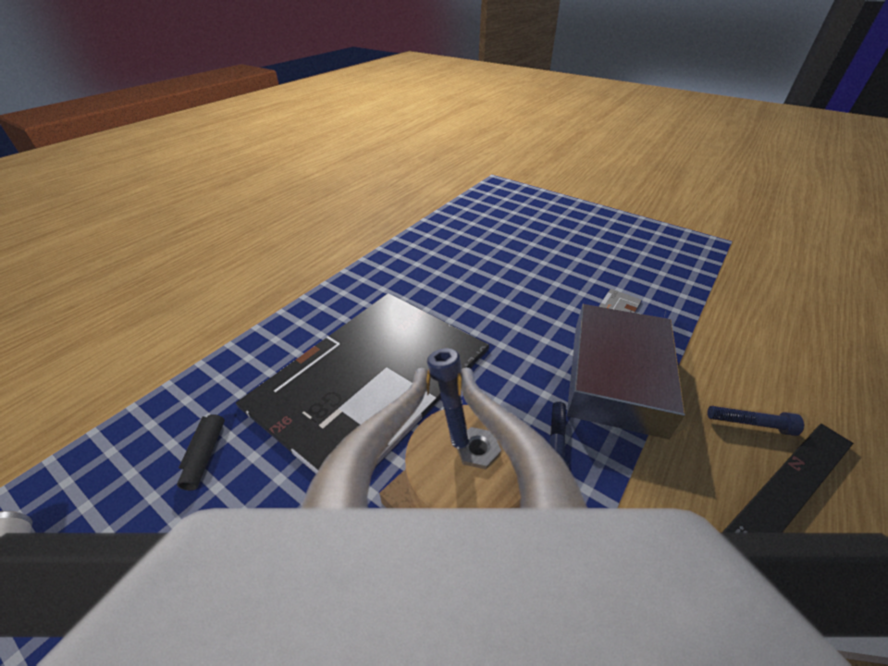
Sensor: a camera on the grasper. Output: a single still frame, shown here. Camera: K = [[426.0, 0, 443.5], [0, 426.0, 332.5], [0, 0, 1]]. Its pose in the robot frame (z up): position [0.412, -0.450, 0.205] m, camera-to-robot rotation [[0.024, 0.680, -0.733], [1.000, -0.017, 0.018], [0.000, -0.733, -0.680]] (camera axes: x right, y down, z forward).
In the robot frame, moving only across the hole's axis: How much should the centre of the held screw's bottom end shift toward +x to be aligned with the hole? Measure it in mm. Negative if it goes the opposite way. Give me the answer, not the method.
0.8
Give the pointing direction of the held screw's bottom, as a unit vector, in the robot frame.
[0.19, 0.16, -0.97]
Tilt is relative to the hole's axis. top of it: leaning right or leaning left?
left
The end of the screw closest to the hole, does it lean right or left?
It leans right.
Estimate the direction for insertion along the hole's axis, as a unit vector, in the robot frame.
[0.00, 0.00, -1.00]
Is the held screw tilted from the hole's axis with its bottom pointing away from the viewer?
no
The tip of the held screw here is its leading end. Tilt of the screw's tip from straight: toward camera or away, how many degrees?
Toward, 10°
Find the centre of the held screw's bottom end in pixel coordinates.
[460, 442]
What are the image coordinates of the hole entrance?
[478, 445]
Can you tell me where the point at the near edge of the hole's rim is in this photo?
[477, 454]
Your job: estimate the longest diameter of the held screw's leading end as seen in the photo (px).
18
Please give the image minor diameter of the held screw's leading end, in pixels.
13
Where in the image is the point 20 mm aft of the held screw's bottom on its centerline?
[453, 407]
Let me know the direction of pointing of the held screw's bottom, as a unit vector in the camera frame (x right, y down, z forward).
[0.17, 0.83, 0.53]
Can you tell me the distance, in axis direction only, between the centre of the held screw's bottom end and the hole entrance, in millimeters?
2.0
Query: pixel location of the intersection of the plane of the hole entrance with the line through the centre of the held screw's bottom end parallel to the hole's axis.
[460, 444]
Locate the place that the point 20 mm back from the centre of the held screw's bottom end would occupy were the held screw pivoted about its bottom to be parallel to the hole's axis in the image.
[461, 413]
